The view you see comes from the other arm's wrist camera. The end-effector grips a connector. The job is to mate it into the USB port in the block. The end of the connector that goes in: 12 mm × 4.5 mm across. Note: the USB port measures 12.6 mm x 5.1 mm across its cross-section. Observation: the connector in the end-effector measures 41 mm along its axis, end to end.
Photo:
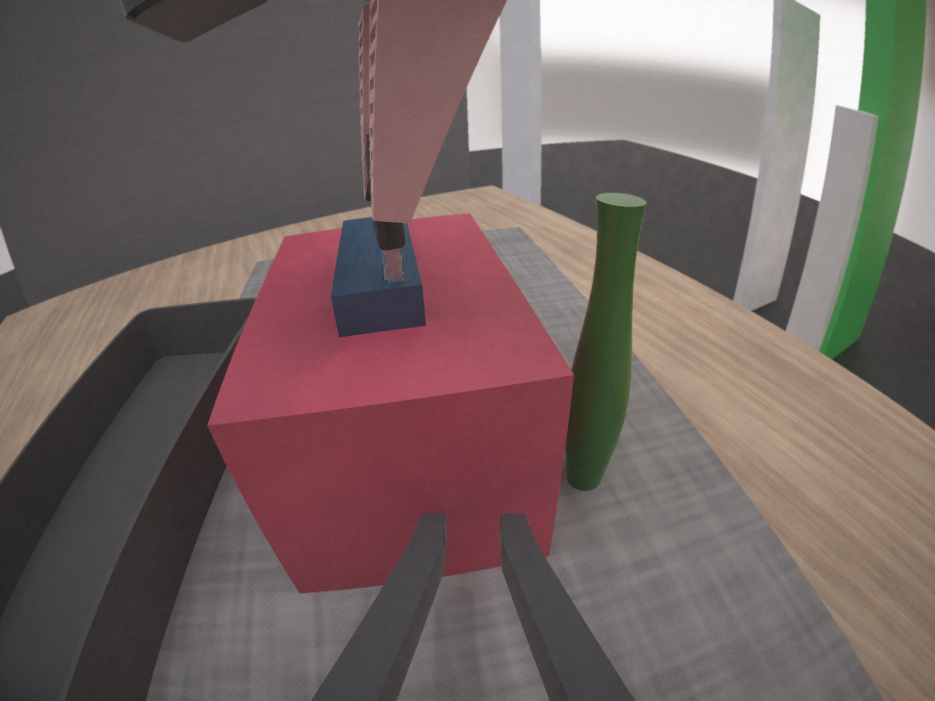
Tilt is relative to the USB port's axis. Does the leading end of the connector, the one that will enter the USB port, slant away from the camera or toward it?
away
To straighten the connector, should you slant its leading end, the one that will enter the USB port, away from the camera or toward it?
toward
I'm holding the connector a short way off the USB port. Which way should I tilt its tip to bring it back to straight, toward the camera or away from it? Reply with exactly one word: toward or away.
toward
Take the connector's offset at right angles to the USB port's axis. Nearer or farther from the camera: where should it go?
farther
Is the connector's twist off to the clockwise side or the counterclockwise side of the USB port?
counterclockwise
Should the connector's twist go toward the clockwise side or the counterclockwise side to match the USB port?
clockwise
